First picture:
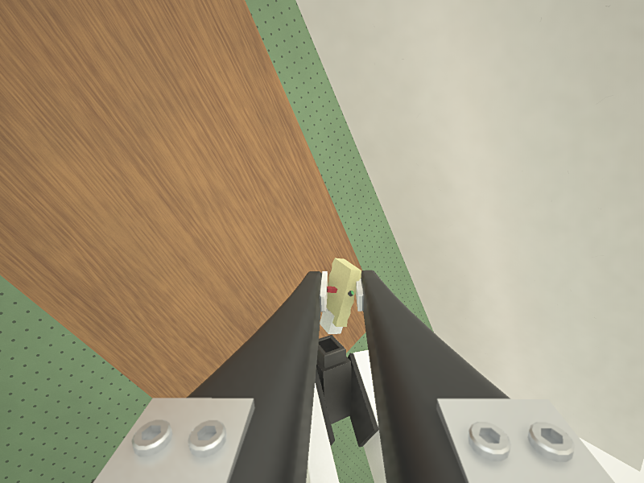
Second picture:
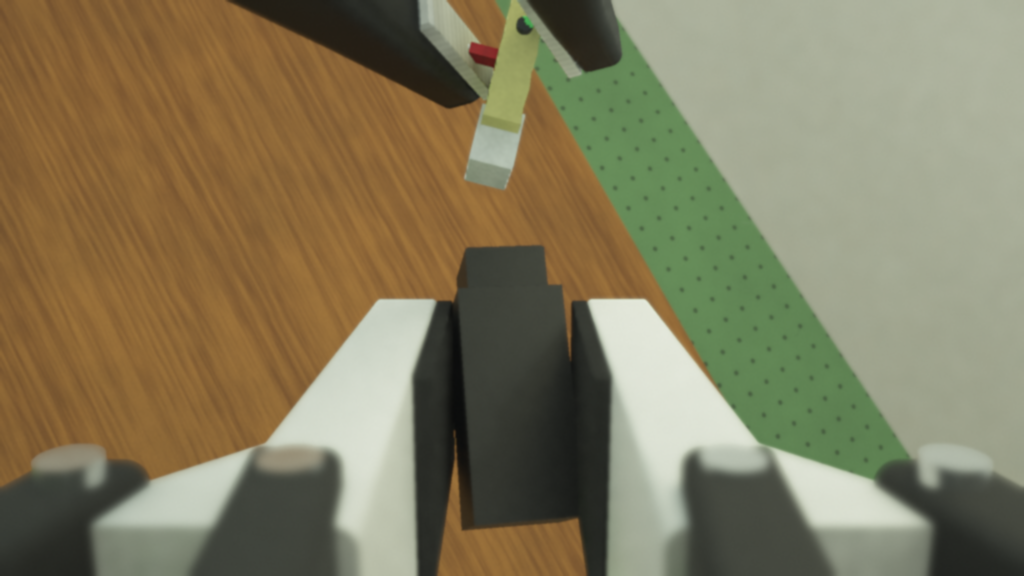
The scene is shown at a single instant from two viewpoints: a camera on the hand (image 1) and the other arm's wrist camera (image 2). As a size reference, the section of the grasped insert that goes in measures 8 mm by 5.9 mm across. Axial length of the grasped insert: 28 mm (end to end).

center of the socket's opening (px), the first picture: (328, 344)
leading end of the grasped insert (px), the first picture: (329, 329)
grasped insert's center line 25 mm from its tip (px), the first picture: (345, 272)
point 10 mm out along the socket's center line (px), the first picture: (327, 324)
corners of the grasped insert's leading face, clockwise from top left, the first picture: (319, 324), (331, 324), (340, 334), (328, 334)
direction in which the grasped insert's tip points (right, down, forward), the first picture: [-0.24, 0.95, 0.20]
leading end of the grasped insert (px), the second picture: (487, 174)
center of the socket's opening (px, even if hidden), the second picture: (498, 260)
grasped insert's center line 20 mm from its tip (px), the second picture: (518, 46)
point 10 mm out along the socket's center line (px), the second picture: (492, 192)
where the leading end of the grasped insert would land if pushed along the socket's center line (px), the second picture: (493, 249)
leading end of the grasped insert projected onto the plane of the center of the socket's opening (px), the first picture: (330, 351)
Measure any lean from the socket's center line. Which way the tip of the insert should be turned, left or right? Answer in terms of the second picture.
It should be turned to the right.
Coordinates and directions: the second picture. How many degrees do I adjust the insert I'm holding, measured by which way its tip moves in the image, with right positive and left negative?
17°
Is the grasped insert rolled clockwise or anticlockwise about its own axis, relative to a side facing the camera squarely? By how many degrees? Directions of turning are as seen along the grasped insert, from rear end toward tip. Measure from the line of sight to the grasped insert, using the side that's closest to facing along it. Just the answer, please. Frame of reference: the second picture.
anticlockwise, 1 degree
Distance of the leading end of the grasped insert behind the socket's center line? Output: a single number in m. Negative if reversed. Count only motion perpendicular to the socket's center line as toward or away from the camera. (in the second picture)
-0.0047
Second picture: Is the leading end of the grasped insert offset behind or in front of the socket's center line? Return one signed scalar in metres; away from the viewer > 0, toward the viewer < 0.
-0.0047
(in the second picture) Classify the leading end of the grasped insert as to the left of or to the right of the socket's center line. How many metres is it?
left, 0.0005 m
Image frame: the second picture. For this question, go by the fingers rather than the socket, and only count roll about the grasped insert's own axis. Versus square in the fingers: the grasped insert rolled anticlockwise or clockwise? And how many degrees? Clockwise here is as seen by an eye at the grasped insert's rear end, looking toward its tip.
anticlockwise, 30 degrees
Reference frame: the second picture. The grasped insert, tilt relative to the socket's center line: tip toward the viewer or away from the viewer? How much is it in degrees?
0 degrees
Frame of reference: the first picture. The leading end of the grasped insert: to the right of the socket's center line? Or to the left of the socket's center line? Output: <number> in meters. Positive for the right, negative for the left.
0.0010
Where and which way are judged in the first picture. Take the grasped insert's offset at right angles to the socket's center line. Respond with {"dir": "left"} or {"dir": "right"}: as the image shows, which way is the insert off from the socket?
{"dir": "right"}
